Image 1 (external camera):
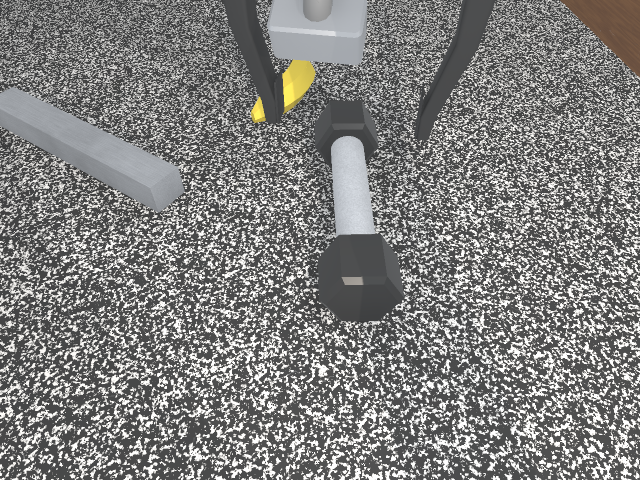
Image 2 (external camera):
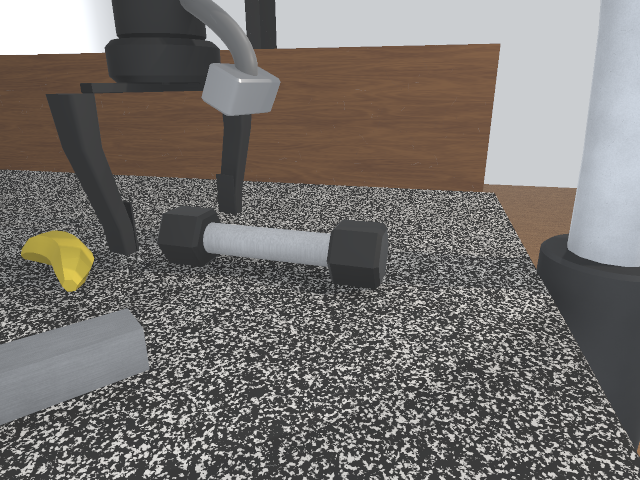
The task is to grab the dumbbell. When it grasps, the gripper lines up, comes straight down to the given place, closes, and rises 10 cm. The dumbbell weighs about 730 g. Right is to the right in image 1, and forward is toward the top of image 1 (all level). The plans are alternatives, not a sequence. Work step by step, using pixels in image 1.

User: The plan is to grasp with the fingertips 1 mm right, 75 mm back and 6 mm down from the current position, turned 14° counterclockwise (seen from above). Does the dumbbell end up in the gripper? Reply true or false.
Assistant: Open fingertips: (275, 200) and (427, 194)
Their height above the table: 19 mm
Way in: clear.
The fingers overlap it by 13 mm from their tips.
Width at the pads: 24 mm
Once gripped, the pads press on it head-on.
Weight: about 730 g
Center of mass: (351, 196), 1 mm horizontally from the middle of where it's gripped
The pads can hold that.
Answer: true

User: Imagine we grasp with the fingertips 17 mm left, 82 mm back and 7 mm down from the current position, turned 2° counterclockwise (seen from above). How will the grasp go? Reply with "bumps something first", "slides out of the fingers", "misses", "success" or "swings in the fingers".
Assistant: Open fingertips: (249, 199) and (403, 215)
Their height above the table: 18 mm
Way in: clear.
The fingers overlap it by 15 mm from their tips.
Width at the pads: 23 mm
Once gripped, the pads press on it head-on.
Weight: about 730 g
Center of mass: (351, 196), 10 mm horizontally from the middle of where it's gripped
The pads can hold that.
Answer: success
